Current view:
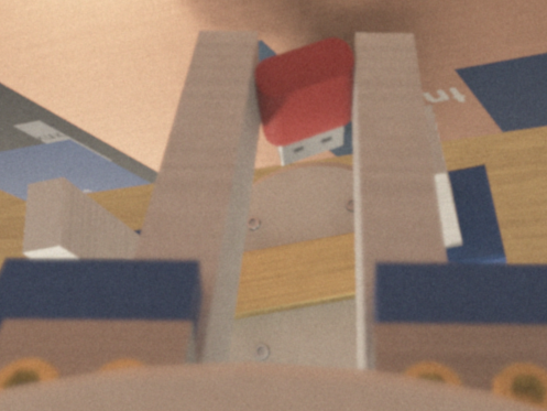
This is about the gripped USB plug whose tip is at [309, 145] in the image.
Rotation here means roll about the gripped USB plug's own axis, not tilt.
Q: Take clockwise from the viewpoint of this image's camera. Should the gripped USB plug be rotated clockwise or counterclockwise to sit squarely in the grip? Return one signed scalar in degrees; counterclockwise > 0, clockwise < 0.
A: -21
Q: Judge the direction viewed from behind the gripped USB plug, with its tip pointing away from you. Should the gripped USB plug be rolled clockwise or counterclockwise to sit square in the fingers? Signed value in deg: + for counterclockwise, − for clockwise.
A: -21
